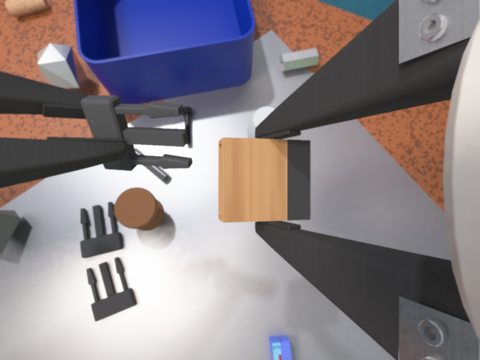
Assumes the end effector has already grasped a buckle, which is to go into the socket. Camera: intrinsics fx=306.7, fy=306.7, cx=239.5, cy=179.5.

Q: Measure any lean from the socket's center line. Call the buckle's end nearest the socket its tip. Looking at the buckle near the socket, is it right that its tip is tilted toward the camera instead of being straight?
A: Yes
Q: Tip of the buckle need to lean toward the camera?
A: No
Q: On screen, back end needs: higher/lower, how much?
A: Lower, 2°
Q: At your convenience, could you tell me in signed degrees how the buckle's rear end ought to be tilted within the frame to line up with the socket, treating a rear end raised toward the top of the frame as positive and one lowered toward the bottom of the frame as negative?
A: -2°
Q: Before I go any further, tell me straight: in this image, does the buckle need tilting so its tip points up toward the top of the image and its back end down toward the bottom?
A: Yes
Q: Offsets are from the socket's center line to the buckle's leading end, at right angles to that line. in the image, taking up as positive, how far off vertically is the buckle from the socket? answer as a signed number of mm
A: +18.5 mm
